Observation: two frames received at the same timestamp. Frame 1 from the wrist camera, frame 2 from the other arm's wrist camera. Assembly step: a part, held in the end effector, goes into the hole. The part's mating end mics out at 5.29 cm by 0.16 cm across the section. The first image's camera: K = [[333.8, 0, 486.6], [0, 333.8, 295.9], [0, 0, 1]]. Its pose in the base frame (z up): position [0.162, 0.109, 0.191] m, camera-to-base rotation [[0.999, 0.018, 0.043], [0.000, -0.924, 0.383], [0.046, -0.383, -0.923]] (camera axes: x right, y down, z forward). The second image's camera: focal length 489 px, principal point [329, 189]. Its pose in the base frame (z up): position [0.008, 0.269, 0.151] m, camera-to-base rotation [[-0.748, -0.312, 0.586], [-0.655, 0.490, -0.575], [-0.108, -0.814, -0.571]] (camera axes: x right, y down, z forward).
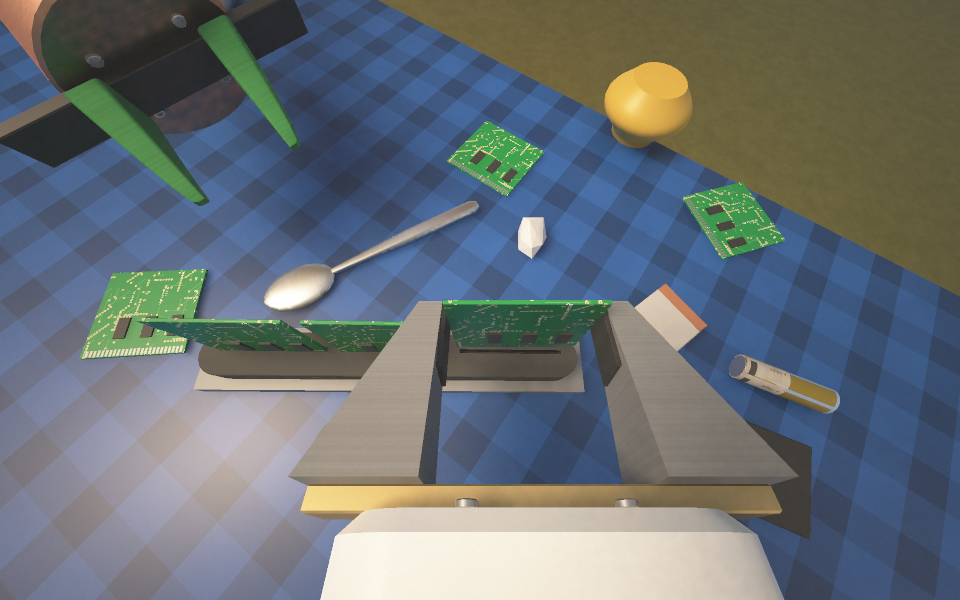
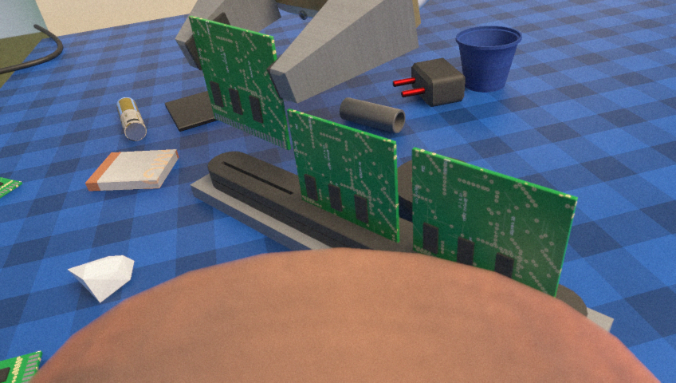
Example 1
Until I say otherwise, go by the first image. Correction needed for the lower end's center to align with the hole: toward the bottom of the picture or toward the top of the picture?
up

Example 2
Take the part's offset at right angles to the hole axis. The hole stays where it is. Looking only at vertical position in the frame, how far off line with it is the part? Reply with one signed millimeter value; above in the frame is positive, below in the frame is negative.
-2.7 mm
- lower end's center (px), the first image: [514, 345]
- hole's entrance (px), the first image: [510, 351]
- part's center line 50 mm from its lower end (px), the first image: [526, 303]
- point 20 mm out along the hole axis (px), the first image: [515, 341]
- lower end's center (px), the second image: [250, 133]
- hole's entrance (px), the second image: [255, 176]
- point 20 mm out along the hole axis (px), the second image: [247, 142]
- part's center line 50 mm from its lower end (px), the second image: [228, 29]
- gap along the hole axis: 23.9 mm
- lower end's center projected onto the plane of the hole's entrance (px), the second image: [260, 174]
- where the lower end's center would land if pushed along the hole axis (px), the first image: [509, 356]
